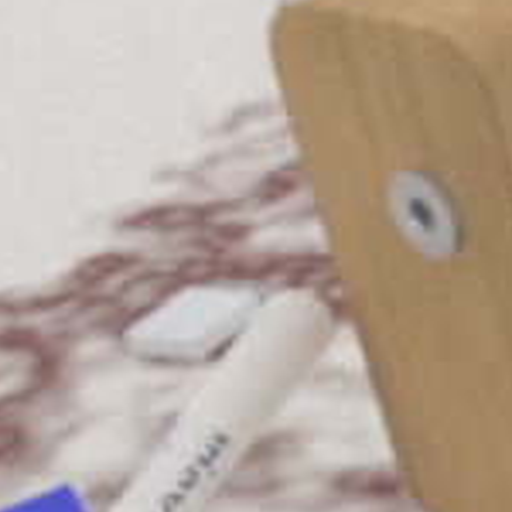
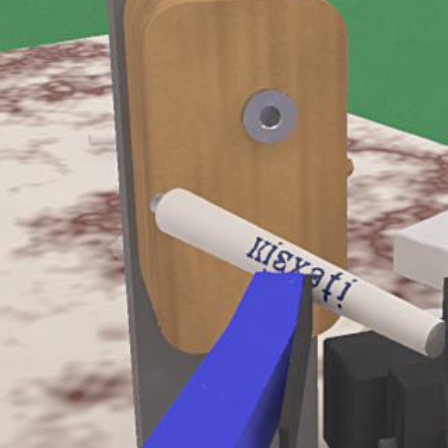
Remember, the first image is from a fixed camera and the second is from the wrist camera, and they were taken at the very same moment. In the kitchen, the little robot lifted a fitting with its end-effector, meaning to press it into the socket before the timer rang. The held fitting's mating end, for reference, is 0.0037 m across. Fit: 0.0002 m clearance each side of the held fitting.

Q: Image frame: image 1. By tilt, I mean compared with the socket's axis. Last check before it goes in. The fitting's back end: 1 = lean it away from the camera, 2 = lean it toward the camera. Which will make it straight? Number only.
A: 1
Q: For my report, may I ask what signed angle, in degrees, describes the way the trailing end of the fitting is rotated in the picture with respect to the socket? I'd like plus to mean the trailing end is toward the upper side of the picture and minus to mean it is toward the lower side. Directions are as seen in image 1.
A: -14.9°
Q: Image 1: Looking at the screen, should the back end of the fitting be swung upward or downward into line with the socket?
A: upward
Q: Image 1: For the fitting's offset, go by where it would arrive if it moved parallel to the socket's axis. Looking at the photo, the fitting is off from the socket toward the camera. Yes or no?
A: No
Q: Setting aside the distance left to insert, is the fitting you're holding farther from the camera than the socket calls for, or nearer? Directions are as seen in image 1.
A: Farther
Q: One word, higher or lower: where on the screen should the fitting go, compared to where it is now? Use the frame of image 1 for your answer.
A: higher
